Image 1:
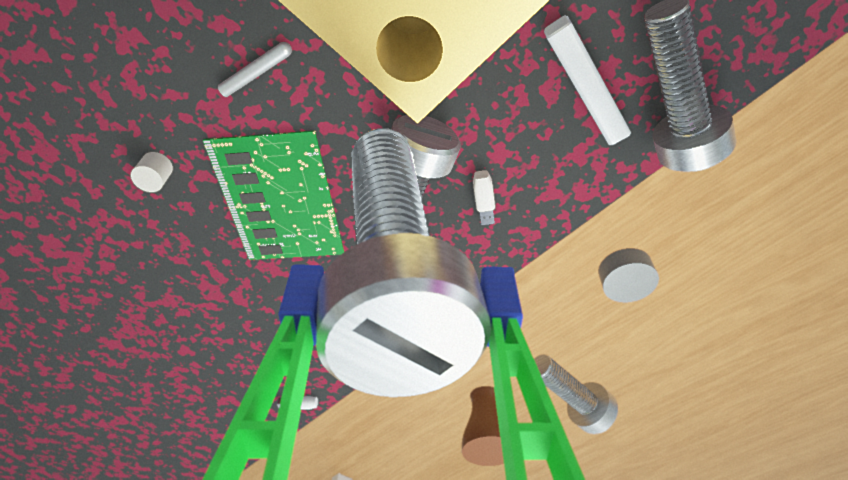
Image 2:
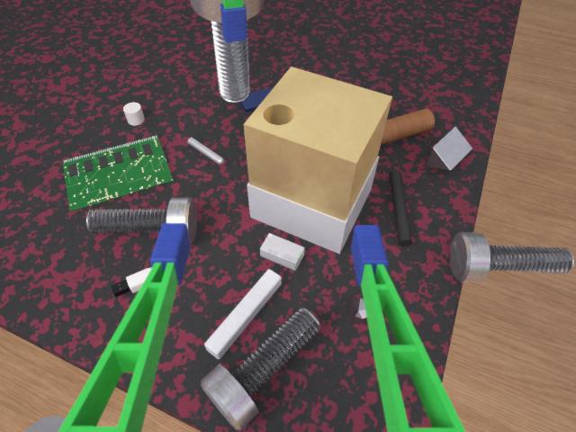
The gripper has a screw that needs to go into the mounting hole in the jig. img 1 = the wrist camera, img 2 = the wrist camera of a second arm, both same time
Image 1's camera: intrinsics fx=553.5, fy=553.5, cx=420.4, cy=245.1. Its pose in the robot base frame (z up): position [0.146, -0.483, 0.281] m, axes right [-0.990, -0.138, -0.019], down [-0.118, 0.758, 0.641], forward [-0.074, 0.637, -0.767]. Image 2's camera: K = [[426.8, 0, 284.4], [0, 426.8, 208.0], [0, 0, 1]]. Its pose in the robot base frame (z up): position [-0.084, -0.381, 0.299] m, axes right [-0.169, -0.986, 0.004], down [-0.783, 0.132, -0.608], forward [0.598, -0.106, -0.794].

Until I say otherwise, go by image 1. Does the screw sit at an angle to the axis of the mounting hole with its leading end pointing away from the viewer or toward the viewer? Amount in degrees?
1.1 deg away
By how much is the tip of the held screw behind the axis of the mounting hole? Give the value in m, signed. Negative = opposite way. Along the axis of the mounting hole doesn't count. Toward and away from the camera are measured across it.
0.0284
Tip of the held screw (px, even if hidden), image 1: (381, 154)
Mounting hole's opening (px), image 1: (409, 50)
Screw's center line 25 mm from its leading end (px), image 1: (387, 197)
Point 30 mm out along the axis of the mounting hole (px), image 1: (405, 90)
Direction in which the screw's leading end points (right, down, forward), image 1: [-0.12, -0.64, 0.76]
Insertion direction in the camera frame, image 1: [0.02, -0.64, 0.77]
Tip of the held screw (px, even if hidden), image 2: (234, 92)
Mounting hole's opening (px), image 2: (278, 114)
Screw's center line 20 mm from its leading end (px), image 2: (232, 68)
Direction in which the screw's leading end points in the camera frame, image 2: [-0.05, 0.50, 0.87]
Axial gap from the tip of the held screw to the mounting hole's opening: 0.0184 m
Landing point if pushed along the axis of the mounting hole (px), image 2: (237, 114)
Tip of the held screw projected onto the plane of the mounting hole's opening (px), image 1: (385, 127)
